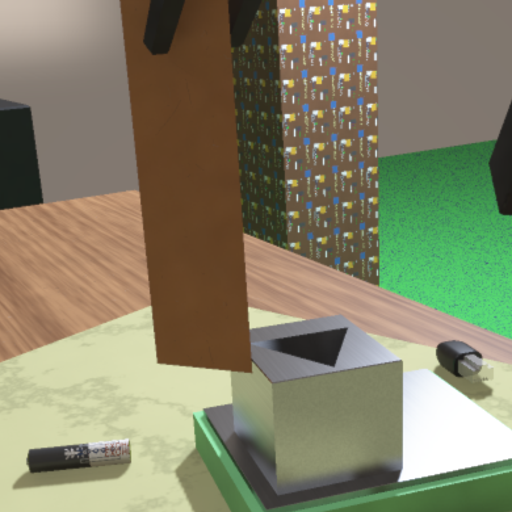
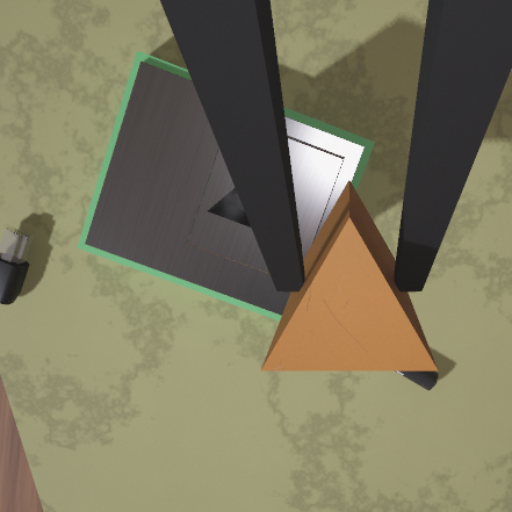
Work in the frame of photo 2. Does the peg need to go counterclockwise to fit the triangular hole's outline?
No
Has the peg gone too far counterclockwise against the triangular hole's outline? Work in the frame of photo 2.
Yes
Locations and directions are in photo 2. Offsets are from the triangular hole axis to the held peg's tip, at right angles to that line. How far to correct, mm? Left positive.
34.8 mm
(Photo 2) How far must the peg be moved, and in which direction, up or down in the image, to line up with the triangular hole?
12.4 mm up
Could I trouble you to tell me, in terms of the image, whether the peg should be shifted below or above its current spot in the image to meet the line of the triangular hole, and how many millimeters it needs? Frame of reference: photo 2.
Above, 12.4 mm
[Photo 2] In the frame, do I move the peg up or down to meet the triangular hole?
up
